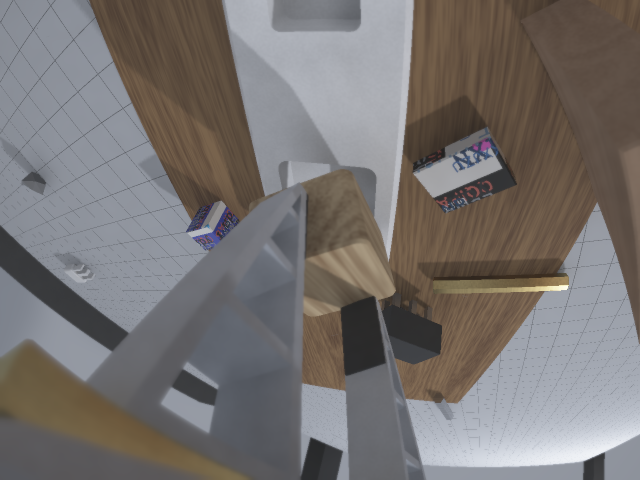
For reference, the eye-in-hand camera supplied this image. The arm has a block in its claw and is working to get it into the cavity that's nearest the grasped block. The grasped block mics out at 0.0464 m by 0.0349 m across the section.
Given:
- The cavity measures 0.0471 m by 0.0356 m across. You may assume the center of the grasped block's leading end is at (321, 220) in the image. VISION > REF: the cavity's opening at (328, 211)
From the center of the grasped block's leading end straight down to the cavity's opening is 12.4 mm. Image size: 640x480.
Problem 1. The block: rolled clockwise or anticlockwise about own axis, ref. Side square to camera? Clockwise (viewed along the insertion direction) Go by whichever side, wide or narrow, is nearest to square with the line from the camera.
anticlockwise
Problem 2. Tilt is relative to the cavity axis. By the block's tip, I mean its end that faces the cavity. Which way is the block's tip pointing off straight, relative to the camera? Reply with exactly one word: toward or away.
toward
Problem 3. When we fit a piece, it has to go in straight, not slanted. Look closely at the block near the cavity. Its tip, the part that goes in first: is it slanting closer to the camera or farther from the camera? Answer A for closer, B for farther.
A
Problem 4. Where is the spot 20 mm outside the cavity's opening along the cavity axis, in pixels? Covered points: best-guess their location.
(317, 251)
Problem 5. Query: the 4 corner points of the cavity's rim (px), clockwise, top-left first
(276, 160), (377, 169), (371, 253), (292, 243)
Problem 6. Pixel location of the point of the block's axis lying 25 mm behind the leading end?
(332, 285)
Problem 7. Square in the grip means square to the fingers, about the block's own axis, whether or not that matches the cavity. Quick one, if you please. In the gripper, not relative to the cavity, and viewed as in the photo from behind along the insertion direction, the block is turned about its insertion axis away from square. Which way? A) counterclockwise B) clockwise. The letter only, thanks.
B
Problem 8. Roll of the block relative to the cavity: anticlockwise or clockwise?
anticlockwise
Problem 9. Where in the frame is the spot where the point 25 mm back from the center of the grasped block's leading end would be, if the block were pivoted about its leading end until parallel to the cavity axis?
(304, 279)
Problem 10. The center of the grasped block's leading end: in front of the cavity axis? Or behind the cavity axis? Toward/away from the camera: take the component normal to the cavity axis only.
in front
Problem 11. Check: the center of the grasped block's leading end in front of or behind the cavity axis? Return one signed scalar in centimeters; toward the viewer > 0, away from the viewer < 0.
0.78
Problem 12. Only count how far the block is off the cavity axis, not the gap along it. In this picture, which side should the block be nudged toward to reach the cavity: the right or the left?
It should be nudged toward the right.
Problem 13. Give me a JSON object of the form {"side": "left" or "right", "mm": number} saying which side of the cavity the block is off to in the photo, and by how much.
{"side": "left", "mm": 1.6}
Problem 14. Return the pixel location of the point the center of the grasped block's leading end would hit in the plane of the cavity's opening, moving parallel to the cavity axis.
(328, 196)
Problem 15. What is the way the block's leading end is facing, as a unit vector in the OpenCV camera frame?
[-0.13, -0.85, 0.52]
